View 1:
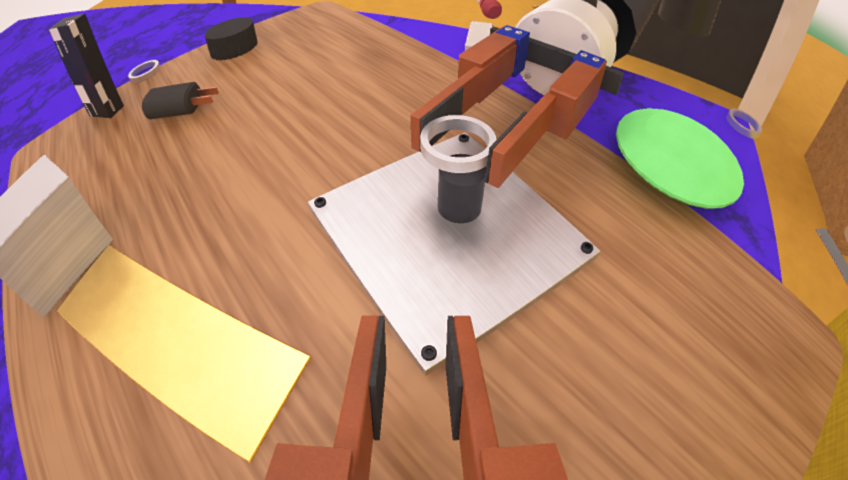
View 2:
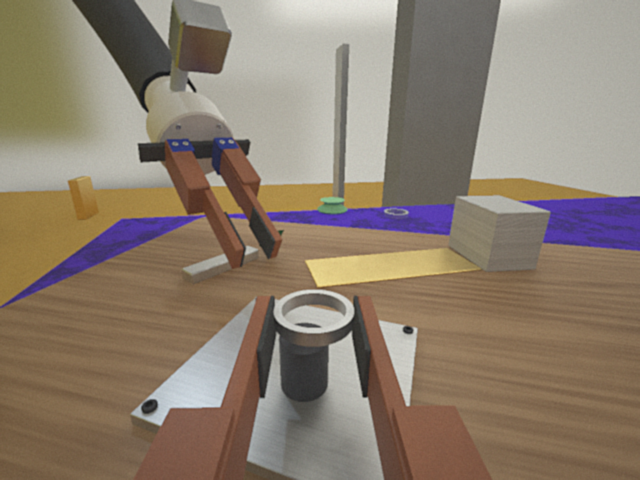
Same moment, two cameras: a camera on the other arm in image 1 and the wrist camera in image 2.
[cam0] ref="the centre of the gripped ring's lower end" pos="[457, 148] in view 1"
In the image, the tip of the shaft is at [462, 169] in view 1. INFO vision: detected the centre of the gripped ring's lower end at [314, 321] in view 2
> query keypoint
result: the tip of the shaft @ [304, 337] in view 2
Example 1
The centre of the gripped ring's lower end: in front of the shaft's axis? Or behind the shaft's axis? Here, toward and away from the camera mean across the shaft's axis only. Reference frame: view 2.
In front
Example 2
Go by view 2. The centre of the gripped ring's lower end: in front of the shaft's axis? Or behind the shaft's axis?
In front
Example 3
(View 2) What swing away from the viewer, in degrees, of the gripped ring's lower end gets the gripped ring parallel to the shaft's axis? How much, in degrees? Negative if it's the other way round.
1
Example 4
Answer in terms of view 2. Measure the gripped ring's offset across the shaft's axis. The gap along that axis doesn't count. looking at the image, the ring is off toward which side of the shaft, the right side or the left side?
the right side
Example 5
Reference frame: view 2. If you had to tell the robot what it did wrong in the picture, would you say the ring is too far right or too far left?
I'd say it's too far right.
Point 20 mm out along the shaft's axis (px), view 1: [465, 136]
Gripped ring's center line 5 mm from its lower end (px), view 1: [458, 139]
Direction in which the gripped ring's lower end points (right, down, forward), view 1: [0.01, 0.61, 0.79]
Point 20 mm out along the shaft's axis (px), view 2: [303, 299]
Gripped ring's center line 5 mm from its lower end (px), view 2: [314, 311]
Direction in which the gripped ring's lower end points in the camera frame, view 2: [0.00, 0.95, 0.33]
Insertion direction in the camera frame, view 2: [-0.01, 0.94, 0.34]
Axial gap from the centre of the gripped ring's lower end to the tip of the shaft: 9.7 mm
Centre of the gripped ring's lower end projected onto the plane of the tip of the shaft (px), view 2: [314, 339]
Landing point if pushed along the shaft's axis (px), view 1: [456, 163]
